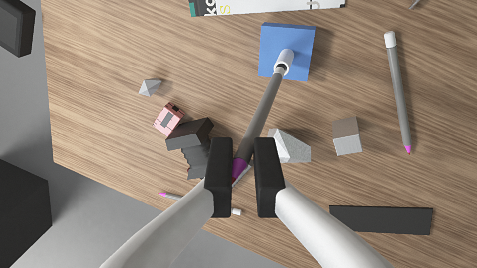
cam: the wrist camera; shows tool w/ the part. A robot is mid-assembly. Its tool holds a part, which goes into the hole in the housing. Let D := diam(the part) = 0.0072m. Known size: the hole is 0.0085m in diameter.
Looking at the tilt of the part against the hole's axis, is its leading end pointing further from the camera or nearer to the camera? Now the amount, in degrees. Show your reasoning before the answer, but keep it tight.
If it were straight, the part would be seen about 20° from end-on
It's seen about 23° from end-on
Its tail end leans 23 - 20 = 3° further from the camera, so its leading end points nearer to the camera
Final answer: 3 degrees nearer
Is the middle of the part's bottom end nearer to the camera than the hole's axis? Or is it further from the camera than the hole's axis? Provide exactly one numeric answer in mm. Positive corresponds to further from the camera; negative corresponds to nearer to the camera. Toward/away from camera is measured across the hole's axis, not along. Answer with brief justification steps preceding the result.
Leading end at [279, 71], hole at [281, 68]
Gap along the axis ≈ 9.4 mm
Pushed straight in, it lands at [281, 67]
Its miss has a component of 1.7 px nearer to the camera
Scale that way ≈ 1.34 px/mm
Offset = 1.7 / 1.34 = 1.3 mm
Final answer: -1.3
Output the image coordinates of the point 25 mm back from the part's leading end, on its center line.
[273, 86]
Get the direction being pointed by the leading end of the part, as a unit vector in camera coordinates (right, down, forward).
[0.28, -0.54, 0.79]
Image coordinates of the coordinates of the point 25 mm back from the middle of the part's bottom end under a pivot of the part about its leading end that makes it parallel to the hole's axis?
[274, 84]
